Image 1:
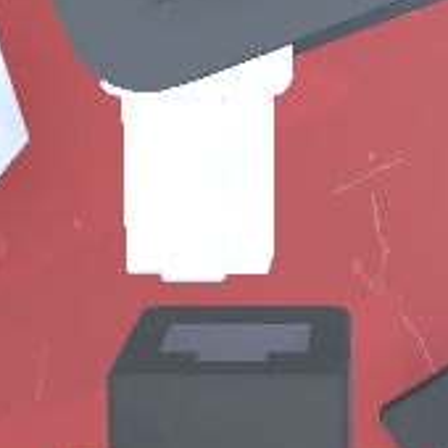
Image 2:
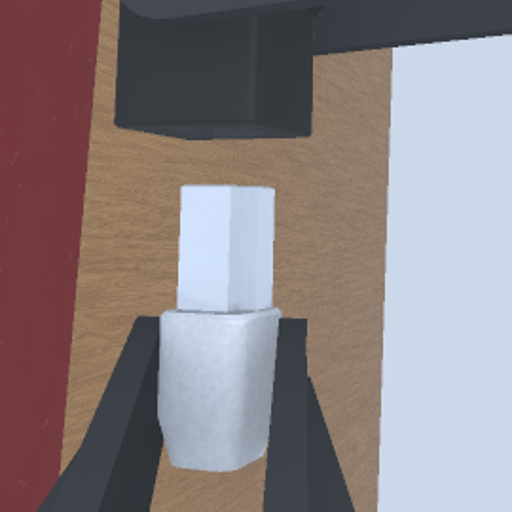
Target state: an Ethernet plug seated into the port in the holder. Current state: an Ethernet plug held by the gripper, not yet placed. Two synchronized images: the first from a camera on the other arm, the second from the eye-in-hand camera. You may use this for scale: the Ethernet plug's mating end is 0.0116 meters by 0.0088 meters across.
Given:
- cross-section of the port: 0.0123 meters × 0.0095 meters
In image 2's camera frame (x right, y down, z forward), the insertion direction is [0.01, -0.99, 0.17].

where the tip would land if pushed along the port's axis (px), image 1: (204, 338)
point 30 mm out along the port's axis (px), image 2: (209, 383)
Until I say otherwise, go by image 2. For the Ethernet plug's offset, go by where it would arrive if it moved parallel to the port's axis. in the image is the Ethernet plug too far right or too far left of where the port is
too far right
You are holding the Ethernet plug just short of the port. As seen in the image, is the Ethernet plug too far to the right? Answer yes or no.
Yes
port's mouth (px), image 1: (237, 337)
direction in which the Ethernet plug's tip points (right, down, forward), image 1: [0.00, 0.99, 0.16]
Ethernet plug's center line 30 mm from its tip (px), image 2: (219, 436)
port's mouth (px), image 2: (217, 132)
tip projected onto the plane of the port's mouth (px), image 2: (228, 134)
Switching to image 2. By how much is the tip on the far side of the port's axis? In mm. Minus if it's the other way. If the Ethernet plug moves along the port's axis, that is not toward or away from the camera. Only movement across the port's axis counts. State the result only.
2.4
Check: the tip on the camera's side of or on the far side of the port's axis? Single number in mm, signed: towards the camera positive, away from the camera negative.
-2.4
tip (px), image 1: (202, 263)
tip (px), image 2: (226, 186)
